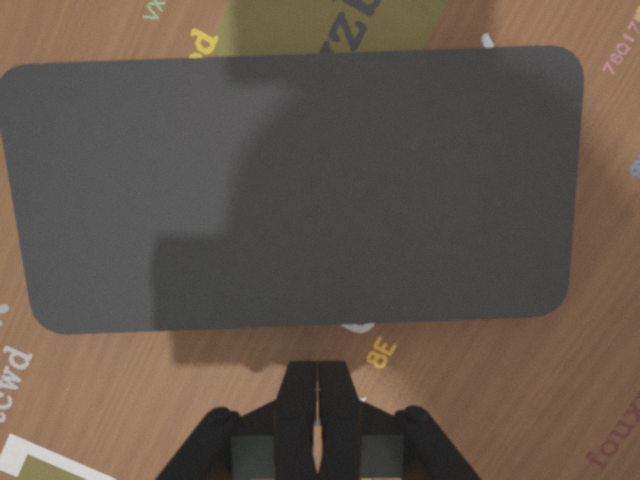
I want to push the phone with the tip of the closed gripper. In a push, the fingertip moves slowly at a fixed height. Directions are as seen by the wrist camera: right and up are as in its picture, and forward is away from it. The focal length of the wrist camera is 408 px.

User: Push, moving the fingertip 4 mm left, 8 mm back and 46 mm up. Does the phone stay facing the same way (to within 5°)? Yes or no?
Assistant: Yes
